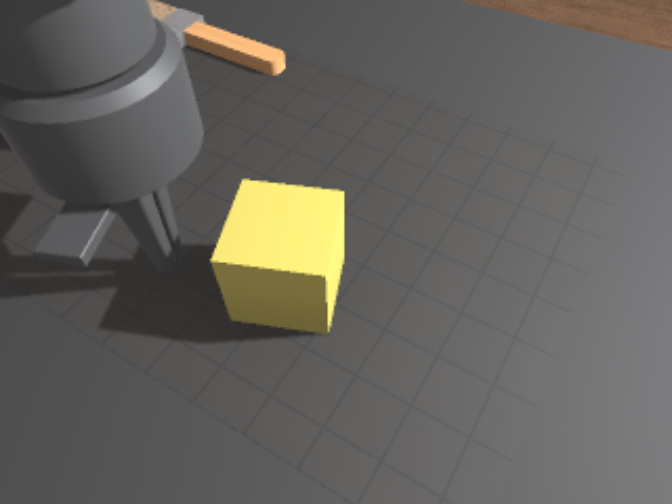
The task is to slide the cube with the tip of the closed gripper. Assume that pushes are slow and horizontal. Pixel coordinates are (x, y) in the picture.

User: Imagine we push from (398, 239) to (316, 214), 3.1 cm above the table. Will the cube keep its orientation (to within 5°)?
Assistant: No
